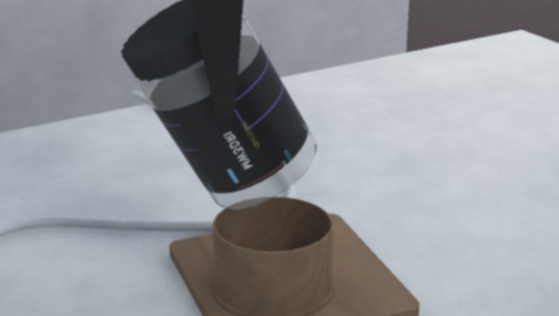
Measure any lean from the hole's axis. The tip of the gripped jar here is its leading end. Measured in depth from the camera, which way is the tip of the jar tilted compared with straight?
Away from the camera

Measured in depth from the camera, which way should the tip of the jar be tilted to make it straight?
Toward the camera

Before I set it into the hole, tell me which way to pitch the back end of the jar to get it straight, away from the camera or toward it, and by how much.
Away from the camera by 5.8°

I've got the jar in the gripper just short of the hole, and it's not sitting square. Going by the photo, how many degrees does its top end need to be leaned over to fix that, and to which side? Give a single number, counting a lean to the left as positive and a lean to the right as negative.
-27.6°

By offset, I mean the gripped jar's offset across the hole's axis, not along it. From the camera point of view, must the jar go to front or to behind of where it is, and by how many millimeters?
To behind, 20 mm

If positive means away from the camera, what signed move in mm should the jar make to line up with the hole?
+20 mm

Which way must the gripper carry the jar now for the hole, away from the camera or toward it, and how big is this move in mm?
Away from the camera, 20 mm.

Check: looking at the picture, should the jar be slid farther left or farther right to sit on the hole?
Farther right
